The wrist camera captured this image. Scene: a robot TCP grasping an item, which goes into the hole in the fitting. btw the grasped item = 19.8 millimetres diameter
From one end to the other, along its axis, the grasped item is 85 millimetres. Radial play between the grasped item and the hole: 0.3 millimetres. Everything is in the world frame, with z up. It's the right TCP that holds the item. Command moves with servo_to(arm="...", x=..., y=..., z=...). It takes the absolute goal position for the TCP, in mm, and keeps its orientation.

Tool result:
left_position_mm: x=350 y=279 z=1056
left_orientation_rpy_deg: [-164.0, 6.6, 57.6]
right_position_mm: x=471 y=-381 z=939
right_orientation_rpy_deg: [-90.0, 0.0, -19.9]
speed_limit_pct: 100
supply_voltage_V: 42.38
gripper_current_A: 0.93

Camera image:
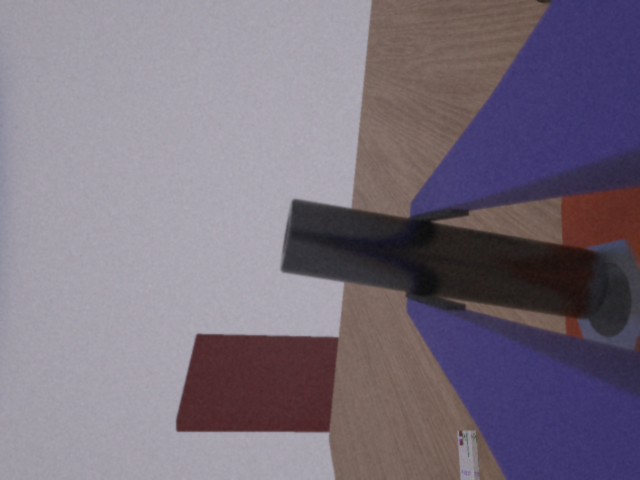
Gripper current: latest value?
0.93 A
